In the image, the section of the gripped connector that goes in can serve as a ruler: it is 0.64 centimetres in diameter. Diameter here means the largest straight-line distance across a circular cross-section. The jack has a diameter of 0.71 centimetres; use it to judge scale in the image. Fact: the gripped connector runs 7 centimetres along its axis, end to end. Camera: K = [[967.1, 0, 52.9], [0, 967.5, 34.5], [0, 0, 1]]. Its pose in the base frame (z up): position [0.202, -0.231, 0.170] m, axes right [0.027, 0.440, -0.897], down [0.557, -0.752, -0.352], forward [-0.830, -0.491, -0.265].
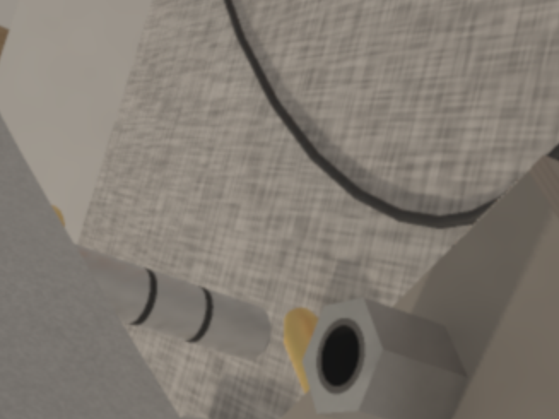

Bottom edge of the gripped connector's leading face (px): [254, 354]
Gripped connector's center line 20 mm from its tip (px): [114, 288]

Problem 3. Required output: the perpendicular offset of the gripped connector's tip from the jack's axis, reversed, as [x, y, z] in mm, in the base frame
[1.4, 2.2, 0.0]

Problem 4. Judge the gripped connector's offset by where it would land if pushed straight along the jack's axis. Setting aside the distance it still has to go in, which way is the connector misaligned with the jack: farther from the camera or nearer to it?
Farther

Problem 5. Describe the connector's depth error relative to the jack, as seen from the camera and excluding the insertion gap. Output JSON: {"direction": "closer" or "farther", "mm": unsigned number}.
{"direction": "farther", "mm": 3}
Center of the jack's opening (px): [340, 355]
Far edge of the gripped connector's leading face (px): [248, 331]
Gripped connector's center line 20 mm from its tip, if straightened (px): [108, 286]
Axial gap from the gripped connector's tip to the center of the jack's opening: 10 mm

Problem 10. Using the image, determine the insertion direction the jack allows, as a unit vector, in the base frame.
[0.00, 0.00, -1.00]
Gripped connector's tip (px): [259, 335]
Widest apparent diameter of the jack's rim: 62 px
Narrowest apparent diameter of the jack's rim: 38 px

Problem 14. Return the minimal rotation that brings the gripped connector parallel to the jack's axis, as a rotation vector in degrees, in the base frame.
[3, -3, 0]
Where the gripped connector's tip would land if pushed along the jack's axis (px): [326, 356]

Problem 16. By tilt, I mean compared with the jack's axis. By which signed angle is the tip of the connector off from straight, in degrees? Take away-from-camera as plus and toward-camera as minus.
+4.7°

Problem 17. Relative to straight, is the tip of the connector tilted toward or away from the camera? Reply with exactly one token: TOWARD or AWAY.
AWAY
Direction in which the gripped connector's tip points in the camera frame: [0.87, 0.36, 0.34]
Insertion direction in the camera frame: [0.90, 0.35, 0.27]
